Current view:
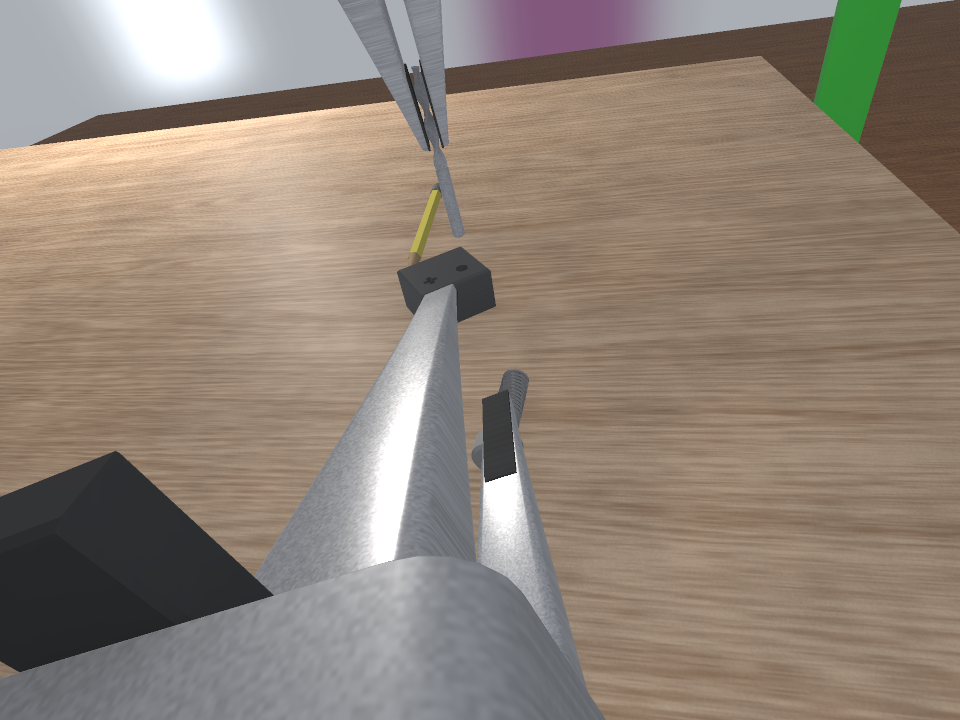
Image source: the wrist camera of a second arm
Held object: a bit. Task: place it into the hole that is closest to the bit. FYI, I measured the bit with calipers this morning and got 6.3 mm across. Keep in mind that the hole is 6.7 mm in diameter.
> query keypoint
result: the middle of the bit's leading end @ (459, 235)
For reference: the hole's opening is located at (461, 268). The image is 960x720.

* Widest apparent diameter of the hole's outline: 13 px
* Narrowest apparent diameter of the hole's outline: 6 px
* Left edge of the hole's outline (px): (455, 269)
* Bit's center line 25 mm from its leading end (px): (447, 188)
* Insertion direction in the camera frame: [0.15, 0.76, 0.63]
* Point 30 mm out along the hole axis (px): (451, 215)
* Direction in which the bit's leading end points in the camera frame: [0.21, 0.74, 0.63]
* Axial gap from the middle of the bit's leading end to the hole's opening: 18.0 mm
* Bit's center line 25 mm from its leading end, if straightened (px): (450, 188)
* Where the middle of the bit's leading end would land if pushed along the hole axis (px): (465, 265)

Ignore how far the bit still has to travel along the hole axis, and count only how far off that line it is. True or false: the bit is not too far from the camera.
False

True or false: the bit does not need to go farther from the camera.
True

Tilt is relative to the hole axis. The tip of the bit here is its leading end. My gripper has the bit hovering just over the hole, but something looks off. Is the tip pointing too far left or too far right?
Too far right.

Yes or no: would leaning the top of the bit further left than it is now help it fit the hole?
no
